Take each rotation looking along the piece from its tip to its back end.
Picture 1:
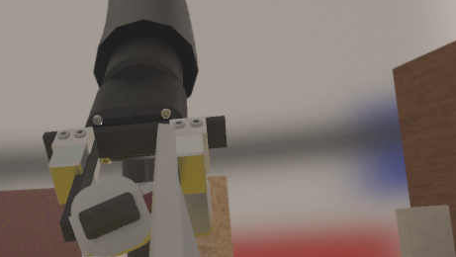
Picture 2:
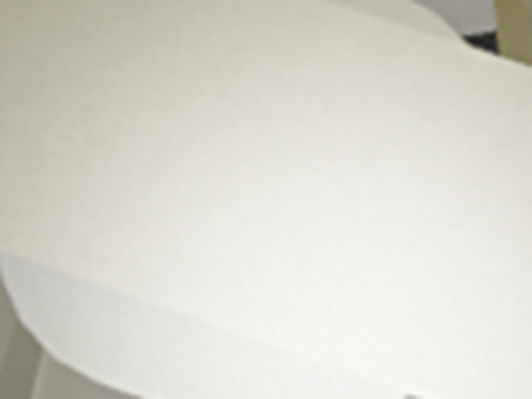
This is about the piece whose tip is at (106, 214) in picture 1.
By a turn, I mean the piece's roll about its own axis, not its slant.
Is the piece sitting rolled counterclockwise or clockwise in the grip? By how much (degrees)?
Counterclockwise, 19°
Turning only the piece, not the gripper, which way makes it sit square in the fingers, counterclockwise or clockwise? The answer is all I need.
Clockwise
